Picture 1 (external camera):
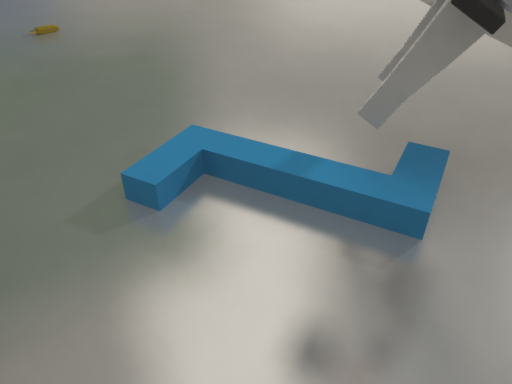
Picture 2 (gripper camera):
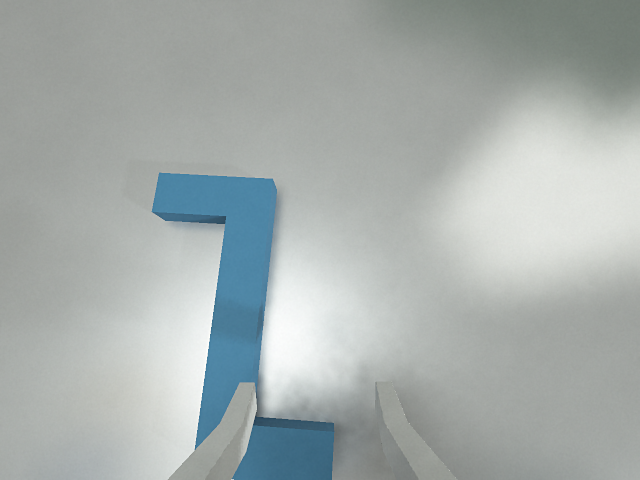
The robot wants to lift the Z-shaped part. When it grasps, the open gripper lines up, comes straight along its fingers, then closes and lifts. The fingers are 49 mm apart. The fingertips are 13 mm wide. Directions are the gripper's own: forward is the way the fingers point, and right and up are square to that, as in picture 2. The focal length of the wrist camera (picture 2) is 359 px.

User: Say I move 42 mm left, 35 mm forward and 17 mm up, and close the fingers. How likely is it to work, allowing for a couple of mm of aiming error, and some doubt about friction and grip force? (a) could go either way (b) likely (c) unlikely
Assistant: a

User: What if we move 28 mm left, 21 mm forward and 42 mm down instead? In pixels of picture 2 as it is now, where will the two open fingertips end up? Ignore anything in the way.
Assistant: (215, 438) and (312, 437)

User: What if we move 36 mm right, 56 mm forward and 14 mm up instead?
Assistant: (337, 303) and (427, 301)

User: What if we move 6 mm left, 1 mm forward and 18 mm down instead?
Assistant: (244, 429) and (358, 428)
